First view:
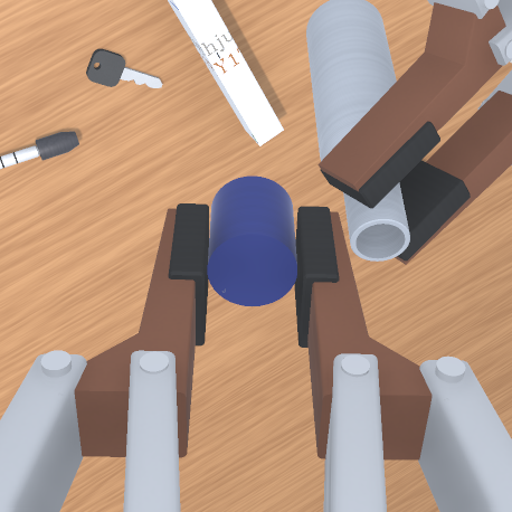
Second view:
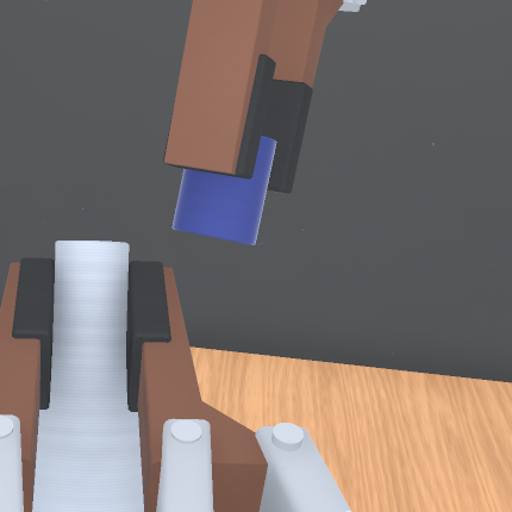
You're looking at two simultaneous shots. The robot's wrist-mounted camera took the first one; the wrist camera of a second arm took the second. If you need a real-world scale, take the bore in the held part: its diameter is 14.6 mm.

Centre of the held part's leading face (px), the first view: [252, 210]
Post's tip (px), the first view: [380, 241]
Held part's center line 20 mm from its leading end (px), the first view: [252, 264]
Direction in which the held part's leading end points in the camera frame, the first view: [-0.02, -0.57, 0.82]
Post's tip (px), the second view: [92, 242]
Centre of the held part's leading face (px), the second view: [213, 237]
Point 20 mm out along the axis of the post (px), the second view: [95, 137]
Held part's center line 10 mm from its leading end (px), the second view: [222, 191]
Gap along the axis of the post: 3 mm
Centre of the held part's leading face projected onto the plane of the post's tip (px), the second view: [212, 250]
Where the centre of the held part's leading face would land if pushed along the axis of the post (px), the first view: [252, 202]

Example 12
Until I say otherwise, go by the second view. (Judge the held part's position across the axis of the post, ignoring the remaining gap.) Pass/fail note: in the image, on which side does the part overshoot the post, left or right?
Right

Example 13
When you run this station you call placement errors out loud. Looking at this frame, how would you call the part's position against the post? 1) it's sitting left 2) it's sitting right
2

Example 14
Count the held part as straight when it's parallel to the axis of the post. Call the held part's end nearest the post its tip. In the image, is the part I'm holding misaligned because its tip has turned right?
No

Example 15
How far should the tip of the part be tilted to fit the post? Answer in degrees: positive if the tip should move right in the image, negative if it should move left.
+10°

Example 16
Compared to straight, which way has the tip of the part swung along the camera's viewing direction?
Away from the camera

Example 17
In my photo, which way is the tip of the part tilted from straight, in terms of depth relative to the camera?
Away from the camera

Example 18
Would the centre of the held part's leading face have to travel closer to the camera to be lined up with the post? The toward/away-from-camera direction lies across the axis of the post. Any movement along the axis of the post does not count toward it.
Yes

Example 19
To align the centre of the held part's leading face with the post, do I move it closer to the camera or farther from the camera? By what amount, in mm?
Closer, 22 mm

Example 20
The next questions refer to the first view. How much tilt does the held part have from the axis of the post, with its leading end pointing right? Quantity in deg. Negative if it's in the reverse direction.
0
